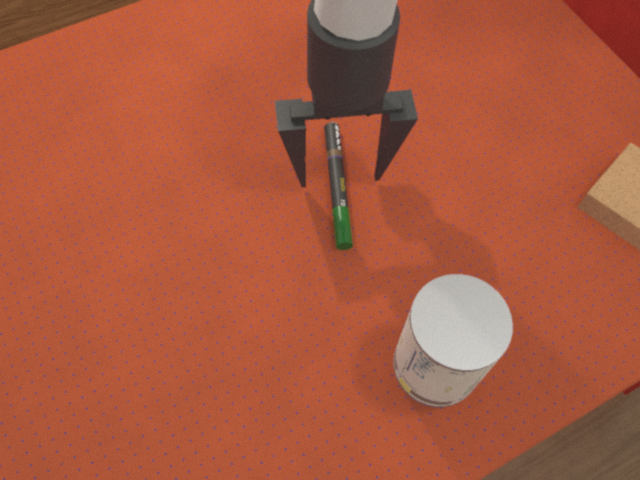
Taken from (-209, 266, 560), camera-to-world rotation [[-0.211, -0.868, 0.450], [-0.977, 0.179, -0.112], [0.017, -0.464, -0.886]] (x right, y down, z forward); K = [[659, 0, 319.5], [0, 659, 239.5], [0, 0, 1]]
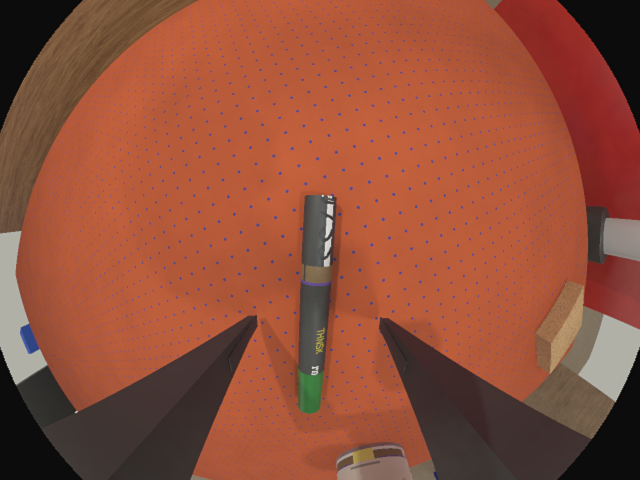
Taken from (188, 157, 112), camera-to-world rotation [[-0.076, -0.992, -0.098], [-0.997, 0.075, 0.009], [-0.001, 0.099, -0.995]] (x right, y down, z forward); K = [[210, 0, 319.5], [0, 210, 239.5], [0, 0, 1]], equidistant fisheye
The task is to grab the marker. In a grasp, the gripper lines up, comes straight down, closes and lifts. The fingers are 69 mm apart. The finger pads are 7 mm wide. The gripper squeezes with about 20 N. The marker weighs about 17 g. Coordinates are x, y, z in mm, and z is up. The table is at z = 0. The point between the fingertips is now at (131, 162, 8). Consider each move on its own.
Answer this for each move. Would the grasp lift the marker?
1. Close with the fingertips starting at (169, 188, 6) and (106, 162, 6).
No.
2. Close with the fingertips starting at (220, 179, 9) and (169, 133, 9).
No.
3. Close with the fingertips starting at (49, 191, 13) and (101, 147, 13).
No.
